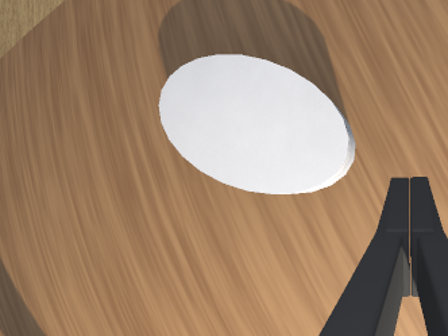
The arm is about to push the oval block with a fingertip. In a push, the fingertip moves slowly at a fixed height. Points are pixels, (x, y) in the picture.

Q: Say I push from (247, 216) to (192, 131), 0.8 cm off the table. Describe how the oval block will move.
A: It slides, and turns clockwise by about 20° (seen from above).
